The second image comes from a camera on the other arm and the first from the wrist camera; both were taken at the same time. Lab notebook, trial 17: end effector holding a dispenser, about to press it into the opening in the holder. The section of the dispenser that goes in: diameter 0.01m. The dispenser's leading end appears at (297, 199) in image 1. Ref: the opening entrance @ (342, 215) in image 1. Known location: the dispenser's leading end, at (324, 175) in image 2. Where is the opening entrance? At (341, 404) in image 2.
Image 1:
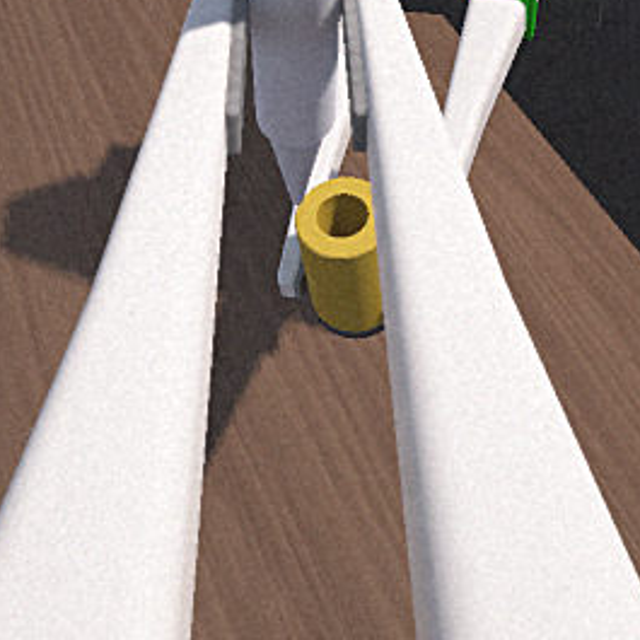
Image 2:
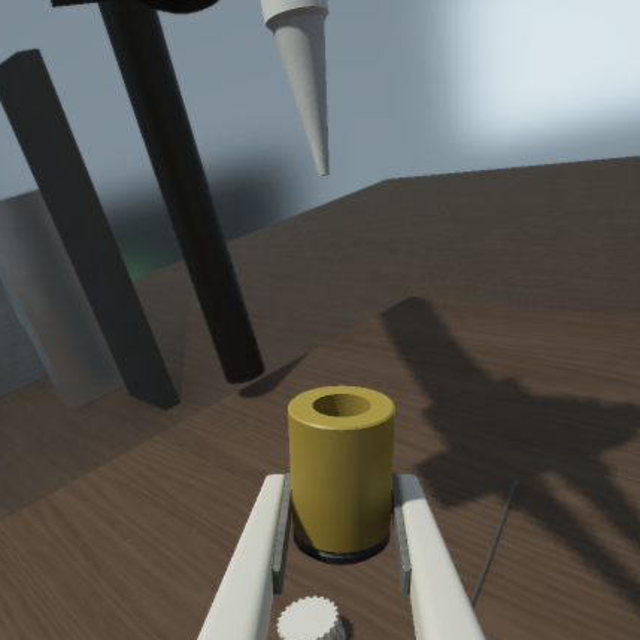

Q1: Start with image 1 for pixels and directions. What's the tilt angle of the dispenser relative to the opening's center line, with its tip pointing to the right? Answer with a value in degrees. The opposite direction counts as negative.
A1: -6

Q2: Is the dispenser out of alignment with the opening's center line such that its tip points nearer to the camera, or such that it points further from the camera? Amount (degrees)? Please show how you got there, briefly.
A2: If it were straight, the dispenser would be seen about 39° from end-on
It's seen about 28° from end-on
Its back end leans 39 - 28 = 11° nearer to the camera, so its tip points further from the camera
=> 11° further

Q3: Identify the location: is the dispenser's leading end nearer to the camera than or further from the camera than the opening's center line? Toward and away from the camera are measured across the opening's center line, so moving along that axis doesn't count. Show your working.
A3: Image 1: tip at (297, 199), opening at (342, 215)
Image 2: tip at (324, 175), opening at (341, 404)
Let g be the gap along the axis, d the offset away from image 1's camera, and s the offset to the right in image 1
s ≈ -7.7 mm
In image 1 it looks 3.9 mm out along the axis: 0.61 g + 0.79 d + 0.02 s = 3.9
In image 2 it looks 46.1 mm out along the axis: 0.92 g - 0.36 d - 0.17 s = 46.1
Solving: g = 38.9 mm, d = -24.9 mm
=> Nearer

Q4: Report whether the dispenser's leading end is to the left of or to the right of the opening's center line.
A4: Left
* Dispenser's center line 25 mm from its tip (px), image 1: (296, 120)
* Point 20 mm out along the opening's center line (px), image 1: (330, 153)
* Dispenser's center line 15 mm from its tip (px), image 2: (309, 91)
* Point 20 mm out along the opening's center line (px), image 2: (341, 301)
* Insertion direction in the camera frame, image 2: [0.00, 0.89, 0.46]
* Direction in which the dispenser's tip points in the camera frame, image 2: [0.18, 0.93, 0.32]
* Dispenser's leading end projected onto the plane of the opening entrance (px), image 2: (326, 360)
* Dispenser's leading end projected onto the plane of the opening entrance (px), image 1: (326, 327)
